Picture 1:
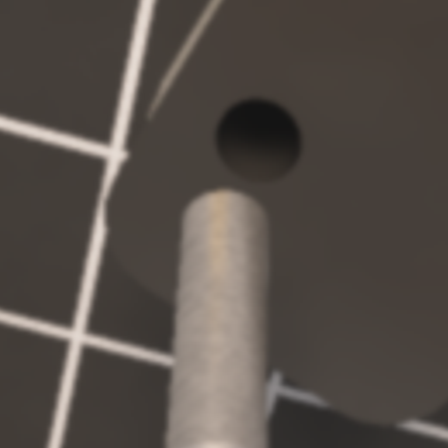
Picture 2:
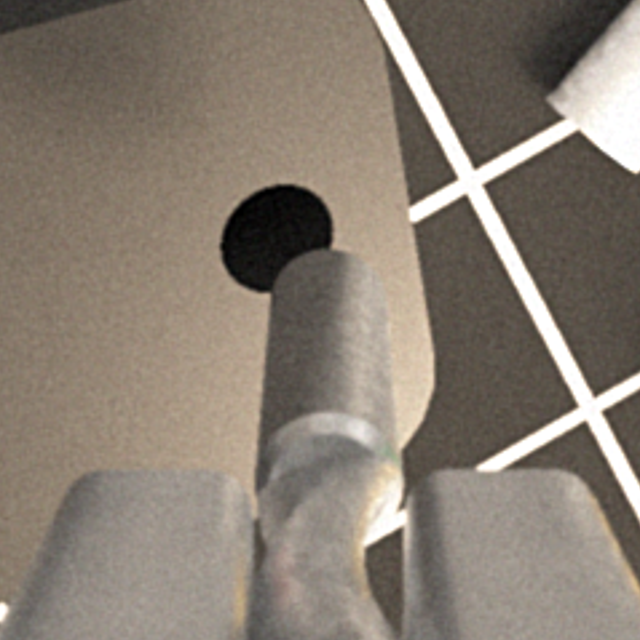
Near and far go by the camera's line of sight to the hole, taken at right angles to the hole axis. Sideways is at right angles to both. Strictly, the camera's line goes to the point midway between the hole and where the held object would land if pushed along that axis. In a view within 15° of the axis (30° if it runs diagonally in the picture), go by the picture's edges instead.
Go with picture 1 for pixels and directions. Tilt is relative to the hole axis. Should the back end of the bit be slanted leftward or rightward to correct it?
It should be slanted leftward.
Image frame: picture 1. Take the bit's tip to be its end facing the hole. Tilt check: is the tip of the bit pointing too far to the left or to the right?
left
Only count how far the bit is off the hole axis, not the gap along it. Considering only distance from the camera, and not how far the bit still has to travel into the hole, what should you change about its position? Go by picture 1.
Move it closer to the camera
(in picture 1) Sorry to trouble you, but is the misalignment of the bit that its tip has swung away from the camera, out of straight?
No
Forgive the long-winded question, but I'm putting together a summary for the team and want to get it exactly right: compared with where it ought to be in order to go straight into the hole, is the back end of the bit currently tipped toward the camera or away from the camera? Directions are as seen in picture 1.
Away
